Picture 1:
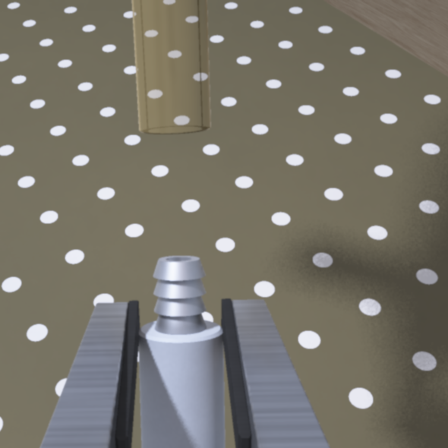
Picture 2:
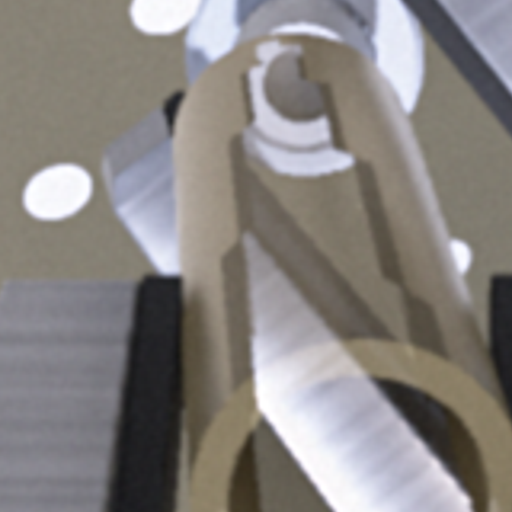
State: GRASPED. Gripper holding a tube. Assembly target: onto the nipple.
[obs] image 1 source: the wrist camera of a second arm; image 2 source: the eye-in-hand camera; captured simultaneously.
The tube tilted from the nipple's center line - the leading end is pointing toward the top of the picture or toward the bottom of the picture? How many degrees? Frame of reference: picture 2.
Up, 7.2°
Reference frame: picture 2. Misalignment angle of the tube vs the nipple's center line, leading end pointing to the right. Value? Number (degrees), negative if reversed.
-4.1
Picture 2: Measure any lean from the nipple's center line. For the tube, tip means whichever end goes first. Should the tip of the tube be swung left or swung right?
It should be swung right.
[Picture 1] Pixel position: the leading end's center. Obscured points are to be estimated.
(175, 129)
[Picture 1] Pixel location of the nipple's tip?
(178, 258)
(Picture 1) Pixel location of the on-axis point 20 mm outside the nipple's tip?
(176, 161)
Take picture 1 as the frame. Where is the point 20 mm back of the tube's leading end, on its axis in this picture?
(170, 26)
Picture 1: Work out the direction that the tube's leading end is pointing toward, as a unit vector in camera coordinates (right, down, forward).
[0.05, 0.97, 0.25]
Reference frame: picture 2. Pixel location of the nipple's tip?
(301, 85)
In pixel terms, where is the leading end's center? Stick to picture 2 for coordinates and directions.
(291, 146)
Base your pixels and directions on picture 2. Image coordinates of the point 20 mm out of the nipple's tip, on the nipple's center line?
(296, 129)
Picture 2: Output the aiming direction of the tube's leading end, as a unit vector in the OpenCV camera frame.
[-0.02, -0.21, 0.98]
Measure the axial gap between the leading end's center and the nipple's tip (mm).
26.3 mm
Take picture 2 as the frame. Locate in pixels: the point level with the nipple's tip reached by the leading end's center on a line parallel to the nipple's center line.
(298, 86)
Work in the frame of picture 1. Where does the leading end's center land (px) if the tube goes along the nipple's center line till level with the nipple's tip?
(178, 258)
